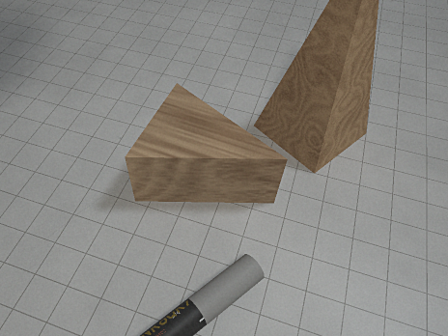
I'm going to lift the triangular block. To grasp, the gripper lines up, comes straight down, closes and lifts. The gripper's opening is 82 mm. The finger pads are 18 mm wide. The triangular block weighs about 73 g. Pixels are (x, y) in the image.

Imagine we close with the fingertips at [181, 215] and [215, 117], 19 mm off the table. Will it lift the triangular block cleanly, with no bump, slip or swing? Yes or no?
Yes
